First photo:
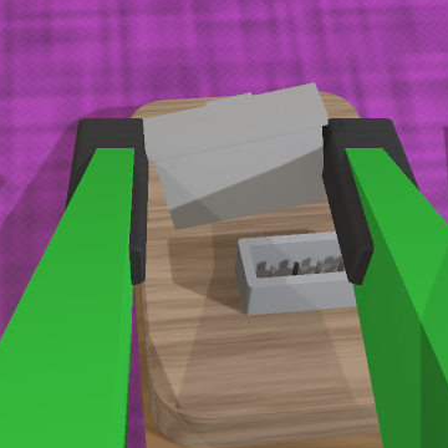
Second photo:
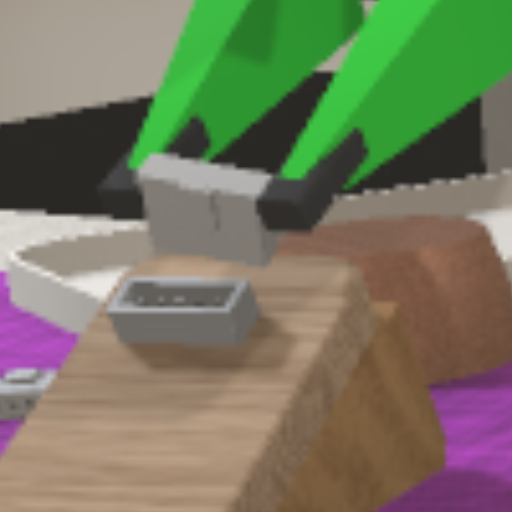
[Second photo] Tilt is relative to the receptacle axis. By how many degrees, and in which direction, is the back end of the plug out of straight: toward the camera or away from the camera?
7.0°, toward the camera
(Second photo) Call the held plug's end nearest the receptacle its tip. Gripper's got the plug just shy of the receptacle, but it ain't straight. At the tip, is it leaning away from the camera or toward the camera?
Away
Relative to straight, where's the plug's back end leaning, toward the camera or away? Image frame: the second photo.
It's leaning toward the camera.
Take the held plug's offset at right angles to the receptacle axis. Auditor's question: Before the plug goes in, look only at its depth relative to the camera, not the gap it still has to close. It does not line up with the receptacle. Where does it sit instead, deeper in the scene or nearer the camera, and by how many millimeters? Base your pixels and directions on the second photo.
Nearer the camera, 10 mm
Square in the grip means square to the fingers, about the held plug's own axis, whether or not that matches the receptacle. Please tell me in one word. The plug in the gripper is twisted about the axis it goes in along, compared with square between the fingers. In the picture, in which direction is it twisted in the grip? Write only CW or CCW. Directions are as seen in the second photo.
CCW
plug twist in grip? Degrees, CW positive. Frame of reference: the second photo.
-4.7°
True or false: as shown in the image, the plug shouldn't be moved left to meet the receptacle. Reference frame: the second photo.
False
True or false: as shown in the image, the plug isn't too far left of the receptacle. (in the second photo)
True
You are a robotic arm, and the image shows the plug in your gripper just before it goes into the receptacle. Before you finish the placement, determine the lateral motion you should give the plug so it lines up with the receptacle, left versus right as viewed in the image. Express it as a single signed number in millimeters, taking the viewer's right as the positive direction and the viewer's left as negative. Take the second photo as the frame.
-10 mm
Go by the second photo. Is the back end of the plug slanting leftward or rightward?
It slants rightward.
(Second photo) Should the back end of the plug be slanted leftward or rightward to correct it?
It should be slanted leftward.
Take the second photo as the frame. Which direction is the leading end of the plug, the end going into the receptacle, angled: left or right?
left
